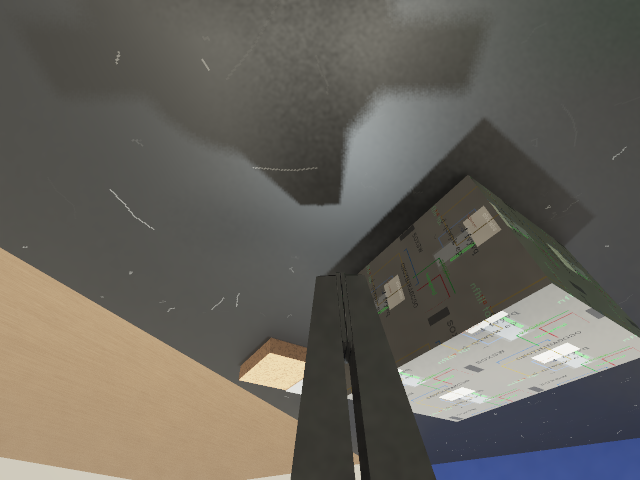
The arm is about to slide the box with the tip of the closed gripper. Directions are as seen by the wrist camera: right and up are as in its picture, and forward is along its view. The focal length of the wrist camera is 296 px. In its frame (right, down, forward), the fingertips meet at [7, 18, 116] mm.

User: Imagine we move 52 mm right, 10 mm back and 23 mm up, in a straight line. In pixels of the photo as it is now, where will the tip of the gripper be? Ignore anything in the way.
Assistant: [486, 226]

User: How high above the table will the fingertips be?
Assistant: 37 mm

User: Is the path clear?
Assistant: No
